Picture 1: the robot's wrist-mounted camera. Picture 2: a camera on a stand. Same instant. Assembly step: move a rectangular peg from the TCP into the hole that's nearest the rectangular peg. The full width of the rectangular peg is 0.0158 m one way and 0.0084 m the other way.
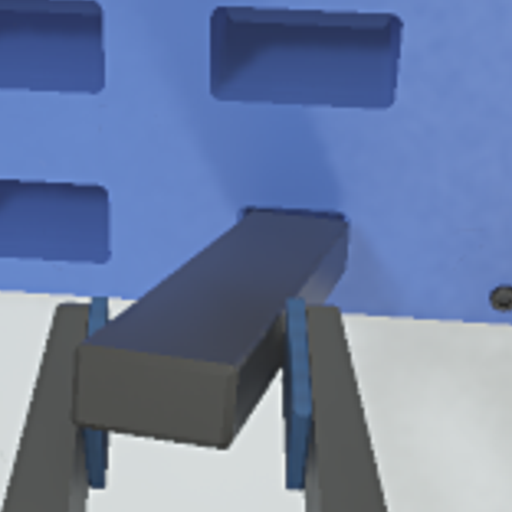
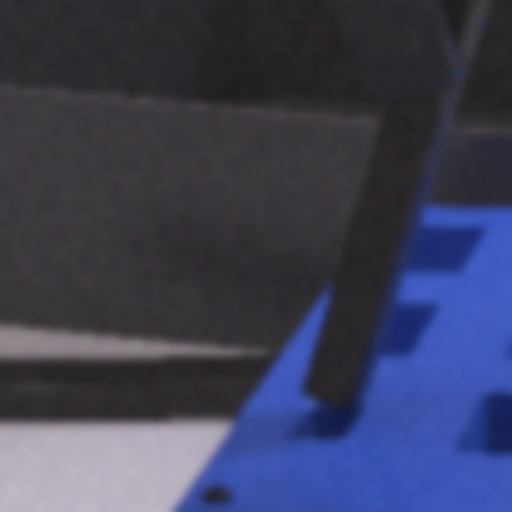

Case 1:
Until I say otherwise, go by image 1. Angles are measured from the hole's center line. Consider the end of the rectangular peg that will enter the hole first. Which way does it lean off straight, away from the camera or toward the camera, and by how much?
Away from the camera, 20°

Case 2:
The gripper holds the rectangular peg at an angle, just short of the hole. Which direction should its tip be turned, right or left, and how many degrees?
Left, 9 degrees

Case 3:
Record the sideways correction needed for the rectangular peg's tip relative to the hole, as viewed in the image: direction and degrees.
Left, 9°

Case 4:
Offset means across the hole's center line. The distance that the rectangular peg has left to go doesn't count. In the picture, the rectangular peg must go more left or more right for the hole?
More left

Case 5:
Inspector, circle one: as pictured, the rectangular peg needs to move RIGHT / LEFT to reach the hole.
Left

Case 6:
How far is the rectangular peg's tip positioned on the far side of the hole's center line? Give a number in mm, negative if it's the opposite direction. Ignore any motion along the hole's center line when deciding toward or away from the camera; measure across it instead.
-2.1

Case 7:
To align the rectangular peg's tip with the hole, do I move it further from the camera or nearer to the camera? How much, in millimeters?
2.1 mm further
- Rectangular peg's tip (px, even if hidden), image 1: (298, 241)
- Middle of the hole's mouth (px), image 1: (292, 237)
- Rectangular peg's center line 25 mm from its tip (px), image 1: (267, 274)
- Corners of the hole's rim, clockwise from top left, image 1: (242, 210), (345, 216), (341, 263), (240, 257)
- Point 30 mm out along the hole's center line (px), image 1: (283, 347)
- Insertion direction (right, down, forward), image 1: [0.10, -0.56, 0.82]
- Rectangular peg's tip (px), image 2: (334, 395)
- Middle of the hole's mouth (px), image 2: (325, 418)
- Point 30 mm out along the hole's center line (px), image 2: (304, 244)
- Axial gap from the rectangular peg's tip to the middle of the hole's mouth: 4.6 mm
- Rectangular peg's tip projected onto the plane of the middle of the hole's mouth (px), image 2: (337, 421)
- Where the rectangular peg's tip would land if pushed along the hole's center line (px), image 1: (299, 226)
